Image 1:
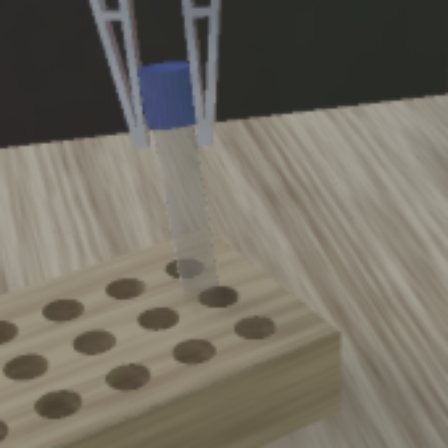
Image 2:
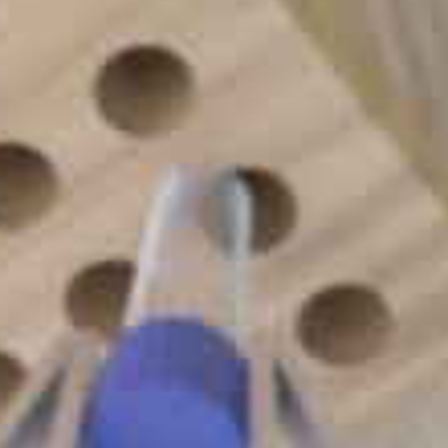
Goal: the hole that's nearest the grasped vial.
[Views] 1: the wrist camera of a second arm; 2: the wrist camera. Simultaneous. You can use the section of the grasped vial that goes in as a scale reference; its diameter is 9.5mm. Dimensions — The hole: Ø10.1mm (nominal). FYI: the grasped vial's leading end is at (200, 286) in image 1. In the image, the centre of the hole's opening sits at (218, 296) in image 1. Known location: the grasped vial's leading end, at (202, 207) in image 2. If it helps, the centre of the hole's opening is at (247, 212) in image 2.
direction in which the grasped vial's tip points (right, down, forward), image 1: [0.07, 0.88, 0.48]
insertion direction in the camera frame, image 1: [-0.03, 0.79, 0.62]
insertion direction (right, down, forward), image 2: [-0.05, -0.39, 0.92]
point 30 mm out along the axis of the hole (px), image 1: (209, 186)
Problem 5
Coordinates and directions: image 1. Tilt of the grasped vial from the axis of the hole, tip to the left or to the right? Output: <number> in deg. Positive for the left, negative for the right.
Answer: -4.1
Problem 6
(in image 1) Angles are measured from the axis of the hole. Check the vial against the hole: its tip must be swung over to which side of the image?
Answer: Left
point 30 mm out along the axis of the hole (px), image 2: (271, 390)
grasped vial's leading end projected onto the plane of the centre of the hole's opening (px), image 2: (201, 197)
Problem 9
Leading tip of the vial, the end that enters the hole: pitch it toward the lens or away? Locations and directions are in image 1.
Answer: Away
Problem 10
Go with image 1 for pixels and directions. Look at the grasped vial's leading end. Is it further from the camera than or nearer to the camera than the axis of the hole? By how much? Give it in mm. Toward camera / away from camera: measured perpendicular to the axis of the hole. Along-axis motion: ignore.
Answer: 2 mm further
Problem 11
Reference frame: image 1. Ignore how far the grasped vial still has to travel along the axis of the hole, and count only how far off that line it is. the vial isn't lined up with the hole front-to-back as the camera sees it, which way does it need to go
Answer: forward, toward the camera
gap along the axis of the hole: 2 mm
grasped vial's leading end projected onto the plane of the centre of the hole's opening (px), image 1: (201, 292)
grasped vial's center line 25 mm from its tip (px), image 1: (183, 187)
